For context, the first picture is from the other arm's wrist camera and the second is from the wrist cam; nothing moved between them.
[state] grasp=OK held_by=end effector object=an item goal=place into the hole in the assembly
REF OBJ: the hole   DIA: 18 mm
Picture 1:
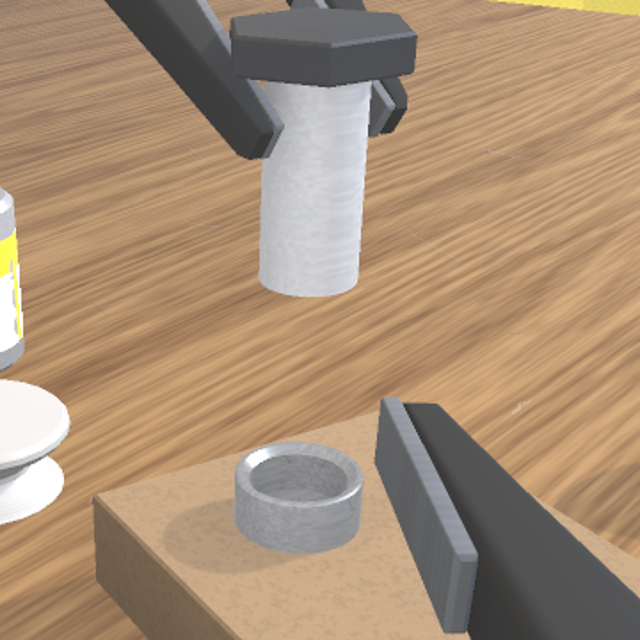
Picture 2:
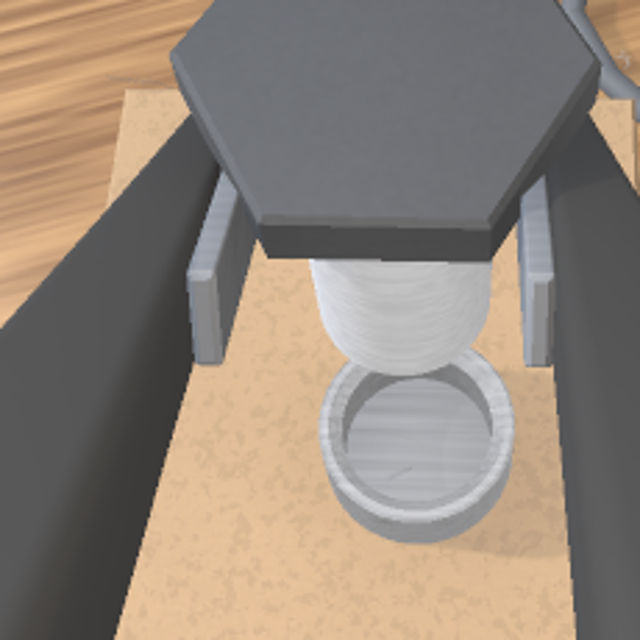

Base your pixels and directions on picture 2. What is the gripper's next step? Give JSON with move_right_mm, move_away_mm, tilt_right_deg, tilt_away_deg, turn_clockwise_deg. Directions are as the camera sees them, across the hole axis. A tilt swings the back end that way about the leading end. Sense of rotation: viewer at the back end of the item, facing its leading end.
{"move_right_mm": 0.1, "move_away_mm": 0.2, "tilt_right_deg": 0, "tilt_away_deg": 0, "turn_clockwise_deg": 0}
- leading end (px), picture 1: x=307, y=278
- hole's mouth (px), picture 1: x=298, y=471
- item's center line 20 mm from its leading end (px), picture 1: x=313, y=161
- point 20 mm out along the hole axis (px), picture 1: x=303, y=373
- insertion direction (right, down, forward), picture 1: [0.03, 0.88, 0.48]
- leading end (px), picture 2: x=404, y=294
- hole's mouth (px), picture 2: x=416, y=422
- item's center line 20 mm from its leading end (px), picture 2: x=396, y=196
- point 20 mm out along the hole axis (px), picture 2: x=411, y=360
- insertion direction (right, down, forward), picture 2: [-0.01, 0.50, 0.86]
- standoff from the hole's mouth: 37.6 mm
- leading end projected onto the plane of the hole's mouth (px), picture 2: x=416, y=424
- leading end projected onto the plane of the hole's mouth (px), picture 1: x=298, y=471

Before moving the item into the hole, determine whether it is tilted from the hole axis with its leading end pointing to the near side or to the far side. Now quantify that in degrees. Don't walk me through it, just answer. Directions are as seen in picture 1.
0 degrees
